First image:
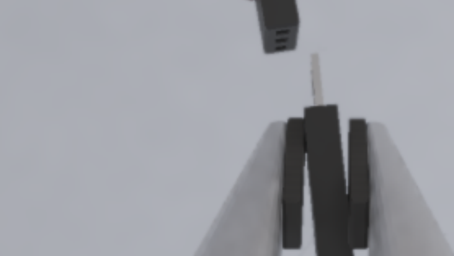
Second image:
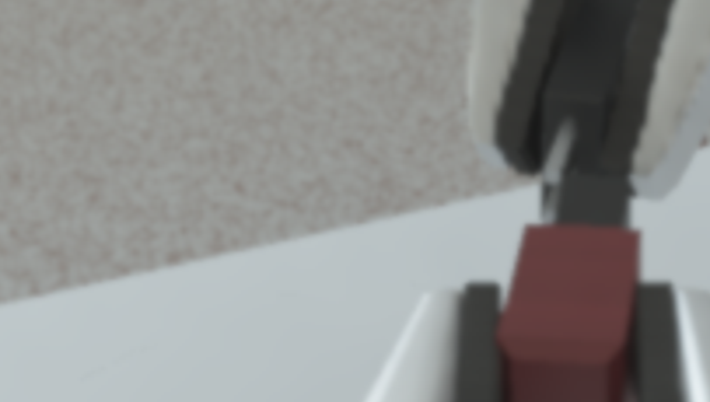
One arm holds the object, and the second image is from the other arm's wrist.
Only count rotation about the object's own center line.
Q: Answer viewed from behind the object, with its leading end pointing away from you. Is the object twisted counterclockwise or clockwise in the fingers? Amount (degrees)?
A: clockwise, 1°
